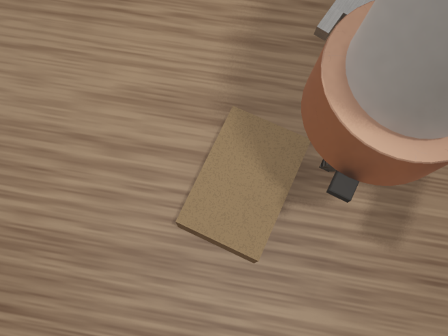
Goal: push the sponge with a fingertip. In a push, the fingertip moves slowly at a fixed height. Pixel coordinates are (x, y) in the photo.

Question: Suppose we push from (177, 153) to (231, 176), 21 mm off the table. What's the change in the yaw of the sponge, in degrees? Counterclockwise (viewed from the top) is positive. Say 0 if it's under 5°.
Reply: 0
